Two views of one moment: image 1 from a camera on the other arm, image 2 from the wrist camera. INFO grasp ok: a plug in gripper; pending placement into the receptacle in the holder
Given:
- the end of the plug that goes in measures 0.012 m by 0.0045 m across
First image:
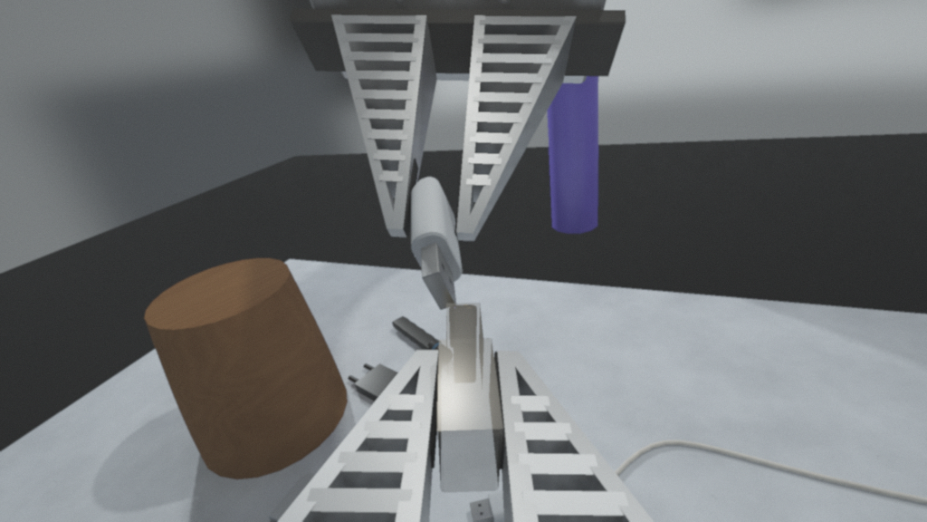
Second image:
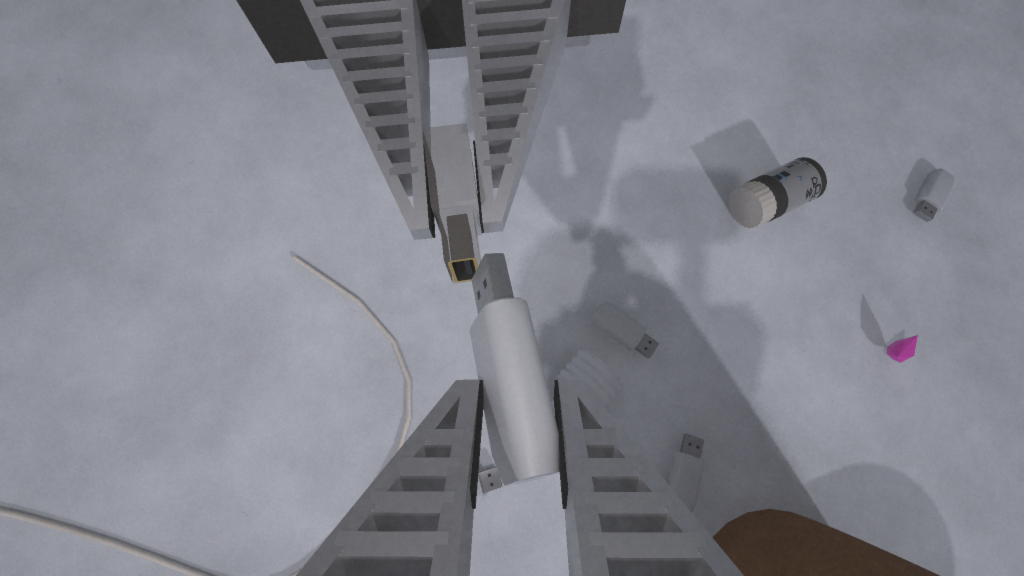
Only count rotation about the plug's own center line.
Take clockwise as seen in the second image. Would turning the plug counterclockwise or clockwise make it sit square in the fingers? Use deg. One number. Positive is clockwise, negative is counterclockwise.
-19
